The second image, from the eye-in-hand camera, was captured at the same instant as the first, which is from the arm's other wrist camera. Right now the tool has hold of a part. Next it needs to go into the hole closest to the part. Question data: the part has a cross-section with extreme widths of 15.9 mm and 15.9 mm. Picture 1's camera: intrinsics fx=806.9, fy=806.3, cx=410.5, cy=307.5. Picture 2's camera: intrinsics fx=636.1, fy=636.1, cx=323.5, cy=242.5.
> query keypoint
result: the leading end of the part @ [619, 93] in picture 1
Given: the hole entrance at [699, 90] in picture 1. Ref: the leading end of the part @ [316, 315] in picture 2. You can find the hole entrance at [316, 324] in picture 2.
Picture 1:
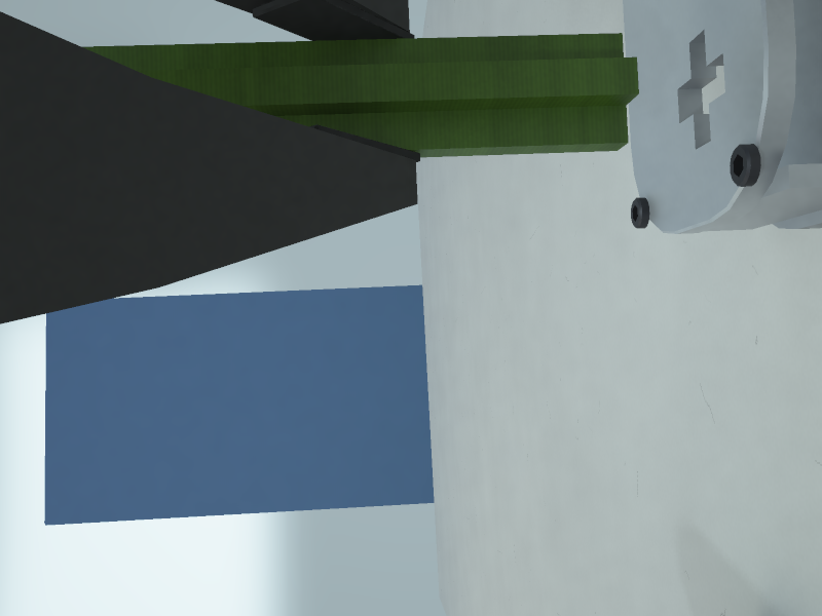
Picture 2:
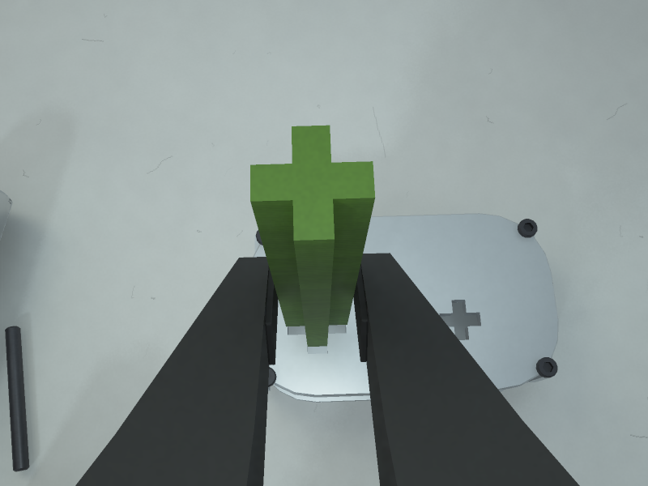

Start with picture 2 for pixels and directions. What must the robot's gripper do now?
It's lined up and straight, so slide it straight in.
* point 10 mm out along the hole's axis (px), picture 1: [632, 92]
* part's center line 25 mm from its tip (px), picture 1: [449, 98]
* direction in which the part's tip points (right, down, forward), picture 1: [1.00, -0.04, 0.06]
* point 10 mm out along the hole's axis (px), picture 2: [316, 317]
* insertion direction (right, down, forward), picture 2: [-0.01, 0.31, 0.95]
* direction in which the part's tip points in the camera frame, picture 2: [-0.01, 0.31, 0.95]
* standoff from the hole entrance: 12.0 mm
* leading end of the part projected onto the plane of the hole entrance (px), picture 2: [316, 324]
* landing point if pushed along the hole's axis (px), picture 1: [699, 90]
